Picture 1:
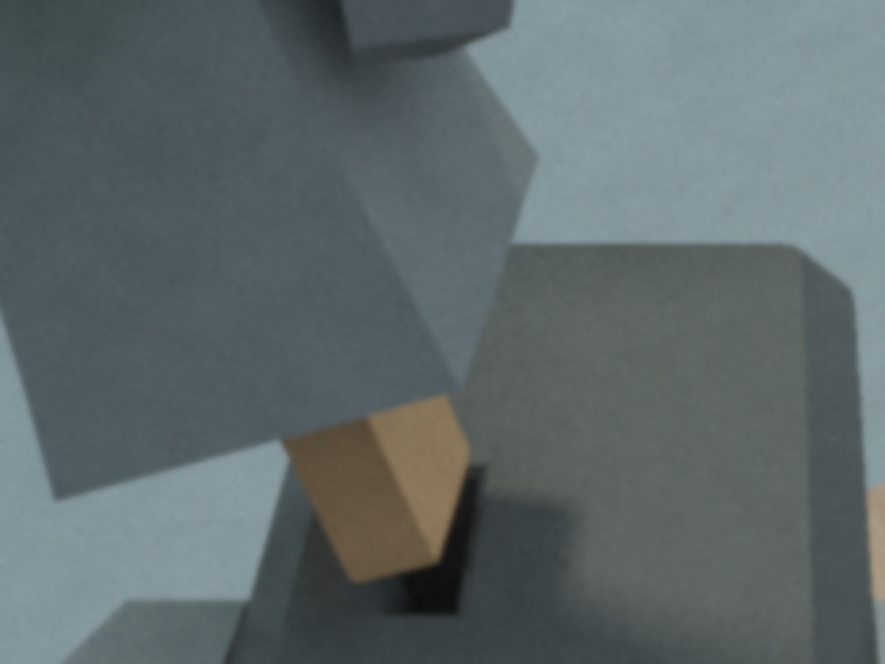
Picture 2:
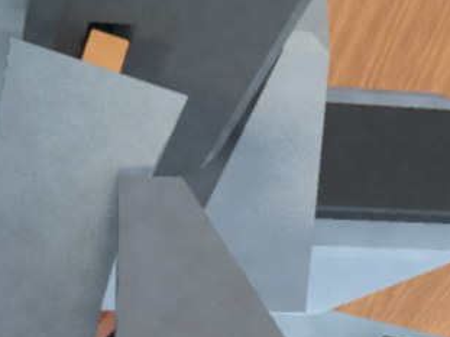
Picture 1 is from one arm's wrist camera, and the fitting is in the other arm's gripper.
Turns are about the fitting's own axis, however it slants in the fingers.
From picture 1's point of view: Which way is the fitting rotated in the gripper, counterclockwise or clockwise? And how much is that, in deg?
clockwise, 12°
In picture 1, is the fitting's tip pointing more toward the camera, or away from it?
away
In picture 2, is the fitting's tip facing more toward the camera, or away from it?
away
